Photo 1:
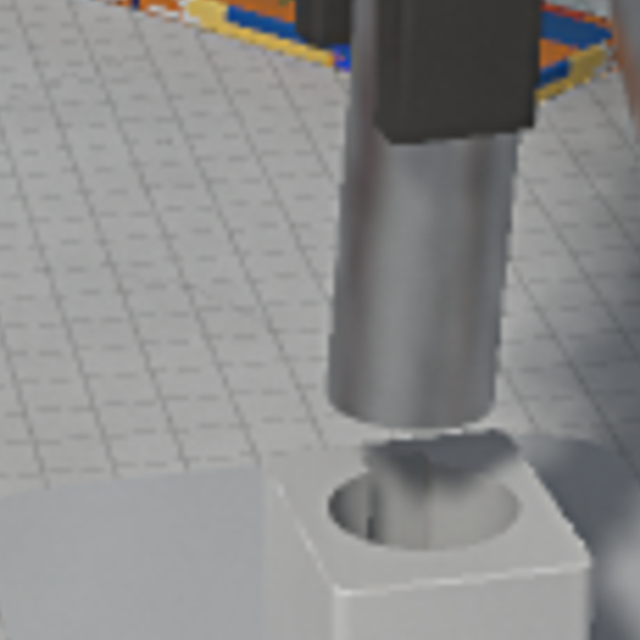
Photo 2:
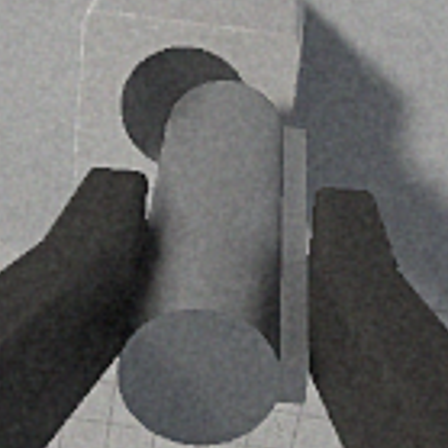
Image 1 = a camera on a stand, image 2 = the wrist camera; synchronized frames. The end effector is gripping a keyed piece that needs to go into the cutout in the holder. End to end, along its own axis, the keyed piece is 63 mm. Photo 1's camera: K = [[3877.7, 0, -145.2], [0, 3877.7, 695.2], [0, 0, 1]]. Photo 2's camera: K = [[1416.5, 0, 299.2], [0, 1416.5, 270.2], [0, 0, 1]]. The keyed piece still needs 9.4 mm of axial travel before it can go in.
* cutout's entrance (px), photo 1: (423, 506)
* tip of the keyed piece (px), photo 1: (409, 397)
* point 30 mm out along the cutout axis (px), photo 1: (429, 235)
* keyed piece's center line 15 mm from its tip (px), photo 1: (421, 261)
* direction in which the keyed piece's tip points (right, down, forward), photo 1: [-0.01, 0.88, 0.47]
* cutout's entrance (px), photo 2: (185, 109)
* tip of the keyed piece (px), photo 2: (225, 136)
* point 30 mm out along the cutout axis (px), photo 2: (166, 182)
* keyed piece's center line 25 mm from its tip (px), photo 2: (217, 214)
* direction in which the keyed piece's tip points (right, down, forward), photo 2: [0.00, -0.48, 0.87]
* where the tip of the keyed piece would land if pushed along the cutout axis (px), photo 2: (229, 115)
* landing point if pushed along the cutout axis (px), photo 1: (407, 479)
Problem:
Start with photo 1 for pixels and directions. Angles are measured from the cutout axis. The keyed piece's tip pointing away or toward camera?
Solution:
toward
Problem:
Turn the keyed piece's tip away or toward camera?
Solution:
away
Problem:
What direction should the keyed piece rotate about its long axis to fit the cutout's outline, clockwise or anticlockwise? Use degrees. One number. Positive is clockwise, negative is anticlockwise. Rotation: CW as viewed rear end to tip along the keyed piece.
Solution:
2.3
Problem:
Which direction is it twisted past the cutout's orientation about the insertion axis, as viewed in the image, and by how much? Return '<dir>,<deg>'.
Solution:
counterclockwise,2.3
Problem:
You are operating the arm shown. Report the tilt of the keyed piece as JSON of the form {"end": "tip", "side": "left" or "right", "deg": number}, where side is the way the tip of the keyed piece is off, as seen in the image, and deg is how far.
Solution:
{"end": "tip", "side": "left", "deg": 3.5}
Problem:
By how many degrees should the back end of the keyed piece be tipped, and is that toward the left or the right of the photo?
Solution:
3.5°, toward the left.
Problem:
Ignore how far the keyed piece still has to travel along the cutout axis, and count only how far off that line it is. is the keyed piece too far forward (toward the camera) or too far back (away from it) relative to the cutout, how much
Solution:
too far back, 6.3 mm
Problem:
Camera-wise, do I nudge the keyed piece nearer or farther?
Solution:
nearer
